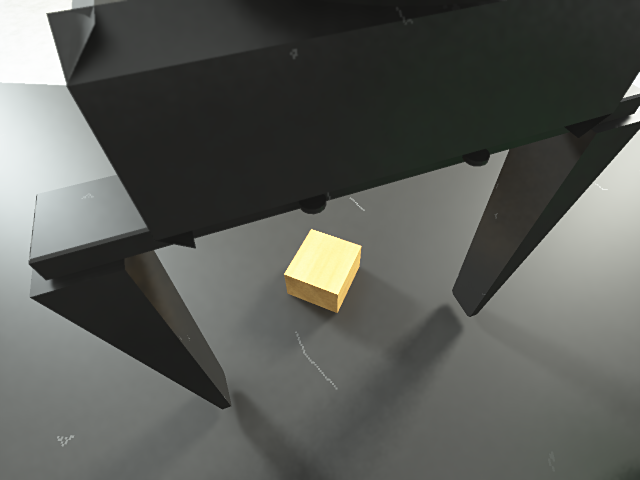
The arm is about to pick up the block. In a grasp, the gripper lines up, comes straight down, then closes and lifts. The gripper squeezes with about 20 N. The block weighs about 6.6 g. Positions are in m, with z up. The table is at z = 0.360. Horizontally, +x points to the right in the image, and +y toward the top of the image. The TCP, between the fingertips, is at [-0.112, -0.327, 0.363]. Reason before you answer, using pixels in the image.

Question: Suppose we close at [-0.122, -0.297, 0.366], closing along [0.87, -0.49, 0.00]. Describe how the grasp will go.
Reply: Open fingertips: [234, 236] and [433, 328]
Their height above the table: 0.006 m
Way in: clear.
The fingers overlap it by 0.010 m from their tips.
Width at the pads: 0.025 m
Once gripped, the pads press on it head-on.
Weight: about 6.6 g
Center of mass: [324, 270], 0.002 m horizontally from the middle of where it's gripped
The pads can hold that.
Answer: It's held firmly, and lifts cleanly.
